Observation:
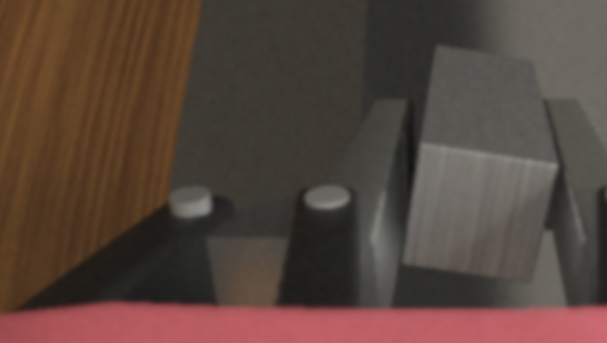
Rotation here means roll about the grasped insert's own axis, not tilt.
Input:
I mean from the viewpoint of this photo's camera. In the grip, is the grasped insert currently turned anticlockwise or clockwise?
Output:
Clockwise

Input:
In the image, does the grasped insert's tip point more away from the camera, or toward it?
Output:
Away

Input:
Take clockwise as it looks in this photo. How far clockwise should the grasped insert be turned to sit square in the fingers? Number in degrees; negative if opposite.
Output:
-10

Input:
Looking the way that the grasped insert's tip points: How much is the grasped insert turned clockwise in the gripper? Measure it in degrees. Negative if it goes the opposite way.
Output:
+10
